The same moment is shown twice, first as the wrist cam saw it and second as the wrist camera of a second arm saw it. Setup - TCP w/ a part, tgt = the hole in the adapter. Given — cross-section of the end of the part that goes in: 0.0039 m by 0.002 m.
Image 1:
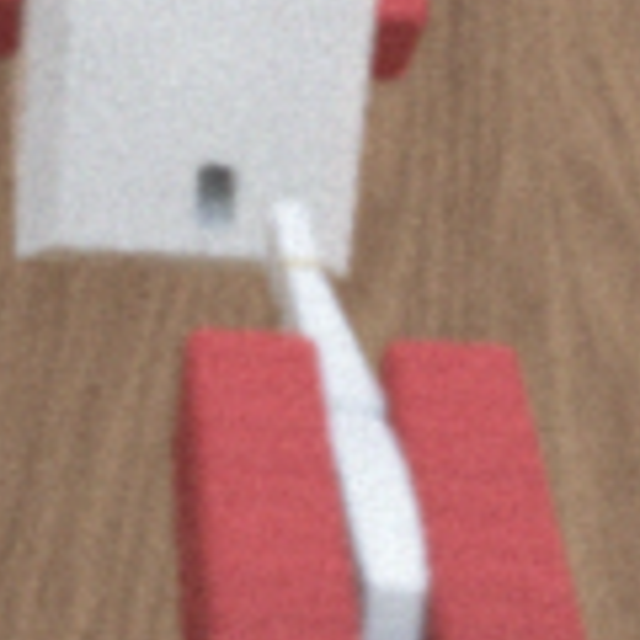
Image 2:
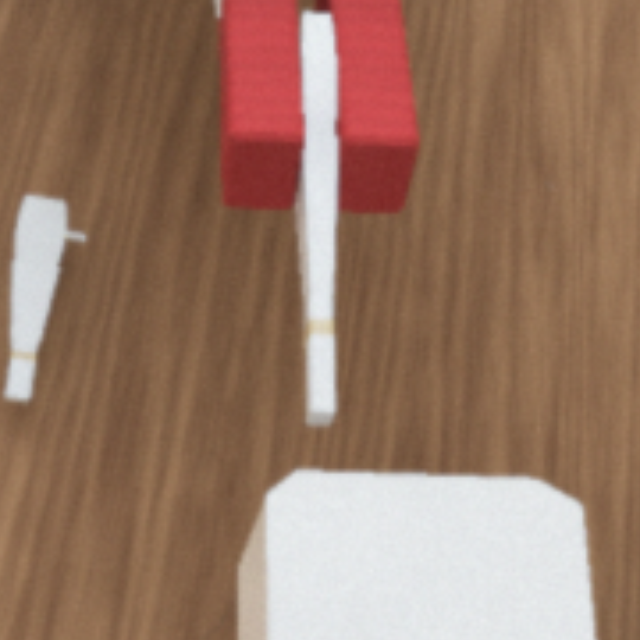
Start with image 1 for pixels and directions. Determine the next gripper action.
Shift the part 4 mm to the left and 1 mm away from the viewer. Then push it straight in.
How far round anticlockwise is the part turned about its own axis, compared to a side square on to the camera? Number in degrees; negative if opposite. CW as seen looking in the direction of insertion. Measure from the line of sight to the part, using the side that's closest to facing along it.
-18
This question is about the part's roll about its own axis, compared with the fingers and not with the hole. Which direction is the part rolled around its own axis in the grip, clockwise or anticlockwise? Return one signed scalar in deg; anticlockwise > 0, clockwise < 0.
0
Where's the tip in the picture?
(284, 231)
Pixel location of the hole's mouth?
(215, 196)
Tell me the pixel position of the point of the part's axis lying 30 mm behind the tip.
(367, 563)
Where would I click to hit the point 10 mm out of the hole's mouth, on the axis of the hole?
(231, 280)
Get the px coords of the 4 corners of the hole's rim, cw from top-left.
(197, 162), (238, 165), (232, 230), (191, 228)
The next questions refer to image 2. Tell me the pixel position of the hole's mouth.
(357, 528)
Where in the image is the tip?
(320, 418)
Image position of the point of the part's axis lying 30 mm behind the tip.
(313, 89)
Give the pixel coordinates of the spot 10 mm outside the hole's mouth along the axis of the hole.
(353, 406)
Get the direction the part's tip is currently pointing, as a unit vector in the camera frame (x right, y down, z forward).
[-0.03, 0.91, -0.42]
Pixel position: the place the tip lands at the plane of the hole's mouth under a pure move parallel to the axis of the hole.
(323, 521)
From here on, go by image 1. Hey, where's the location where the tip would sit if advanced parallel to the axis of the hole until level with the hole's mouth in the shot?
(267, 166)
